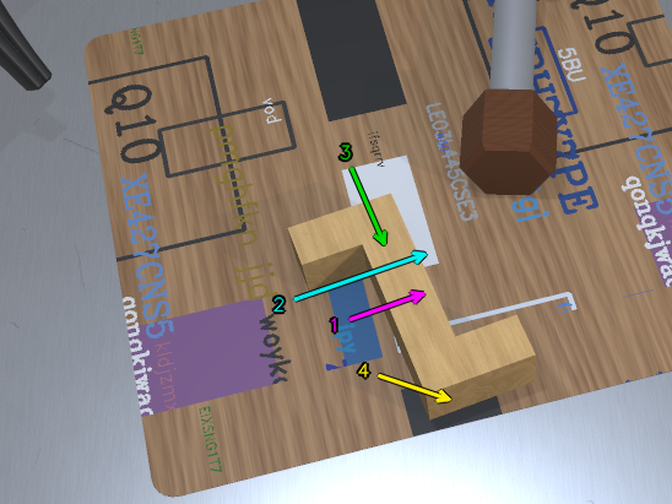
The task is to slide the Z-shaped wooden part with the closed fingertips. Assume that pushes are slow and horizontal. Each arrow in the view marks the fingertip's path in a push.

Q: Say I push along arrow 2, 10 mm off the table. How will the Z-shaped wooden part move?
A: It slides, and turns clockwise by about 35° (seen from above).
